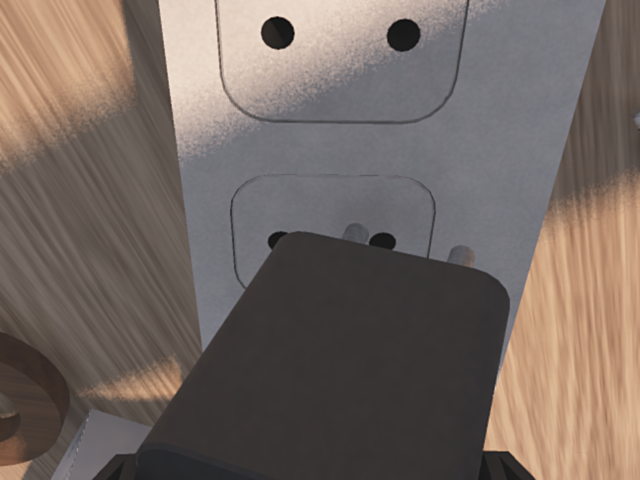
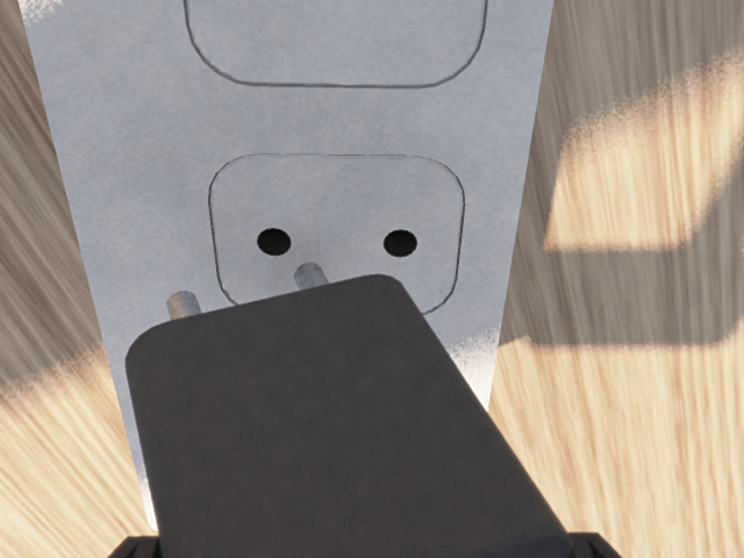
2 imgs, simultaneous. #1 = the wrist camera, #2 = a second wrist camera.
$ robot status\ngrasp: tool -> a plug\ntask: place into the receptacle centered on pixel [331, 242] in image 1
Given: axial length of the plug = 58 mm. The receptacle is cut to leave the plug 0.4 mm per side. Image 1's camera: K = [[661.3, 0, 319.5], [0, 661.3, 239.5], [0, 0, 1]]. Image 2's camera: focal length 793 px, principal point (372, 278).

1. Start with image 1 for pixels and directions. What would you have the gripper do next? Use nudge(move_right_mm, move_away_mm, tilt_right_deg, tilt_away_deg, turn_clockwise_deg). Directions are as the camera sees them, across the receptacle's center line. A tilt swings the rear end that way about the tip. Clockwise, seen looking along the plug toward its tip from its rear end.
nudge(-14.0, 2.1, 20, 3, 1)
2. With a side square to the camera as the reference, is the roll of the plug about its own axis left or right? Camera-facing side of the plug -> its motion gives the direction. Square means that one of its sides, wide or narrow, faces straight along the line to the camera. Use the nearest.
left
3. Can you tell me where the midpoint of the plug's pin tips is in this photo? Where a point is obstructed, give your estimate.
(409, 242)
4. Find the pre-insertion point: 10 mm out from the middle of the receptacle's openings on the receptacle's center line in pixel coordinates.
(333, 277)
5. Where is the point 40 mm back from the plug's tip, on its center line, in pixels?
(338, 414)
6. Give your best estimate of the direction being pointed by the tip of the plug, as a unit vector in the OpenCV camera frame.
[0.34, -0.57, 0.75]
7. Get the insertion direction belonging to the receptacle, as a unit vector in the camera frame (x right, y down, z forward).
[-0.01, -0.61, 0.79]
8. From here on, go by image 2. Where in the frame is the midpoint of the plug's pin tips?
(245, 286)
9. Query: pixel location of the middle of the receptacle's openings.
(337, 242)
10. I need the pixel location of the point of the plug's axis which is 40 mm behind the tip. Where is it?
(333, 495)
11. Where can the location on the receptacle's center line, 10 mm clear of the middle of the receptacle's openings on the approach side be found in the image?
(335, 283)
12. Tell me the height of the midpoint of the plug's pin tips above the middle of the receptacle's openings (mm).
5.2 mm
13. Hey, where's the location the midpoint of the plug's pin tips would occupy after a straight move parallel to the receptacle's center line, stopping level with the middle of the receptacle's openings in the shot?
(249, 265)
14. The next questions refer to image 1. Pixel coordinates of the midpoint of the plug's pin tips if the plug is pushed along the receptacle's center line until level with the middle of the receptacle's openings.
(406, 224)
